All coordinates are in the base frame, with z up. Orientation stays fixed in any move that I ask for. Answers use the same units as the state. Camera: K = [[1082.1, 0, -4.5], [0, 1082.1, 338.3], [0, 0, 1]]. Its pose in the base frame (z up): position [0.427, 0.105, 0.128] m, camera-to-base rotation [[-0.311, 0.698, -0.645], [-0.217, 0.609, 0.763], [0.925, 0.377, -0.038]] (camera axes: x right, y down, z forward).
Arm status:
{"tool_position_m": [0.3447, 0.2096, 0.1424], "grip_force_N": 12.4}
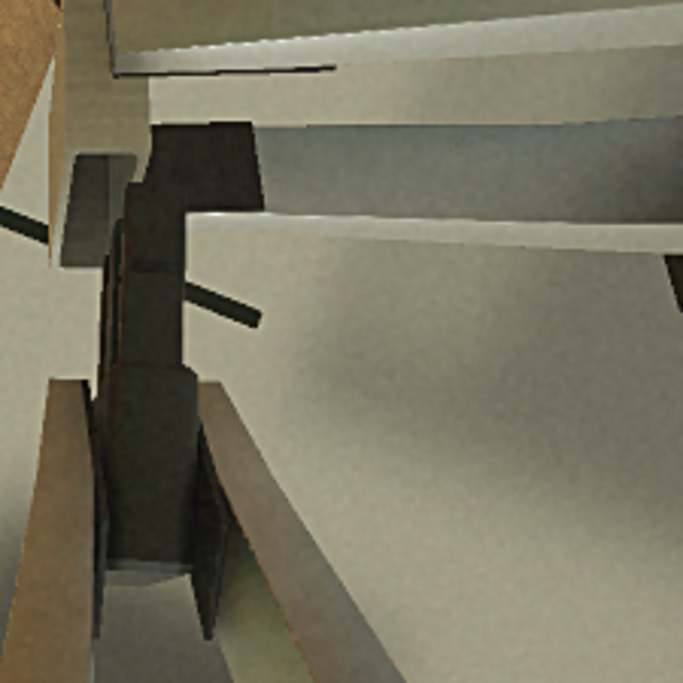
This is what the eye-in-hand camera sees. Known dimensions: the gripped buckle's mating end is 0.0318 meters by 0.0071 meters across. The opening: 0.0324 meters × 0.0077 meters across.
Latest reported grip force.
12.4 N
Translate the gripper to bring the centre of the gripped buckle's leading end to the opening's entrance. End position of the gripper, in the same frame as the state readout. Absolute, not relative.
[0.3423, 0.2130, 0.1364]
